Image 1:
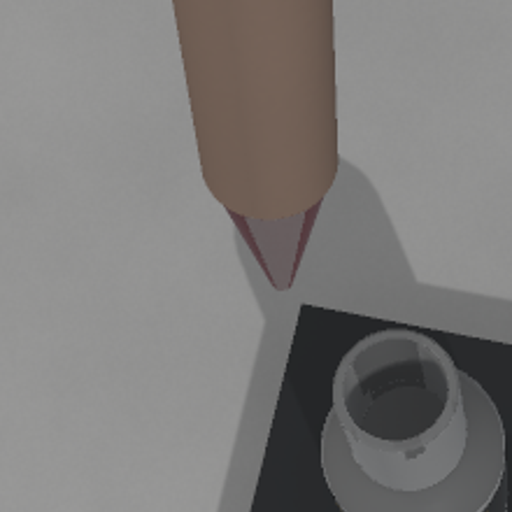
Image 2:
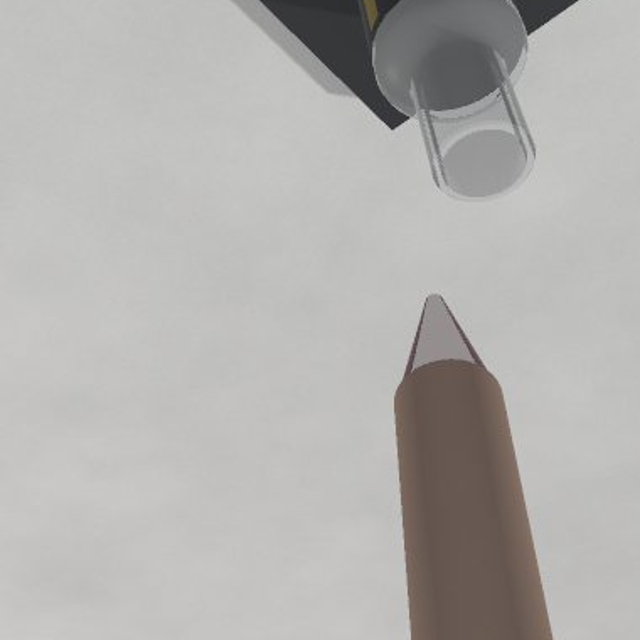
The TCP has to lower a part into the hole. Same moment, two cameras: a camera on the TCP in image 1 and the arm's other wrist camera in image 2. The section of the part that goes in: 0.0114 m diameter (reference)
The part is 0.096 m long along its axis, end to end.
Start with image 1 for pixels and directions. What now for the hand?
Tilt the part's back end 9° left and 9° towards the camera, pivoting on its tip. Shift the part 8 mm right and 8 mm towards the camera. Then slide it straight in.
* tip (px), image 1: (281, 281)
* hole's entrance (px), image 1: (395, 389)
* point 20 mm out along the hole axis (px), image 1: (379, 334)
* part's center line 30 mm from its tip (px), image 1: (262, 95)
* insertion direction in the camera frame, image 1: [0.10, 0.15, 0.98]
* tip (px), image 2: (434, 300)
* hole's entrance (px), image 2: (484, 164)
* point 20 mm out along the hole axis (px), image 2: (514, 259)
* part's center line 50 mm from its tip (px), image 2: (476, 603)
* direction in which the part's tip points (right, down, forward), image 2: [0.05, -0.55, 0.84]
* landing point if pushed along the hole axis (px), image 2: (409, 193)
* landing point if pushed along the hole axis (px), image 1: (310, 347)
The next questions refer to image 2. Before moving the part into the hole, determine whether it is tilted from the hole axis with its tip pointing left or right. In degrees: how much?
right, 2°
